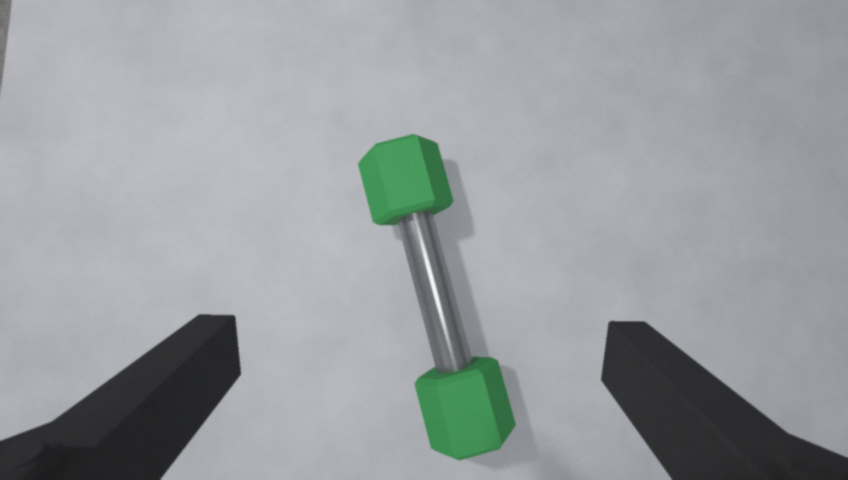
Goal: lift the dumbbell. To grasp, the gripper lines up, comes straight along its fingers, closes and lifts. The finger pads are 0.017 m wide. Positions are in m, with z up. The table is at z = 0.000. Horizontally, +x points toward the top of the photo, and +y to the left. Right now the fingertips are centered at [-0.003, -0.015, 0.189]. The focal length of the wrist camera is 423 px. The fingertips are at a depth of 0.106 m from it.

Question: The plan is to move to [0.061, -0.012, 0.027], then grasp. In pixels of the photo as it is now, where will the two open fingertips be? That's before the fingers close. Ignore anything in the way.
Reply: [346, 209] and [488, 211]

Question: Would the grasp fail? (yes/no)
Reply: yes
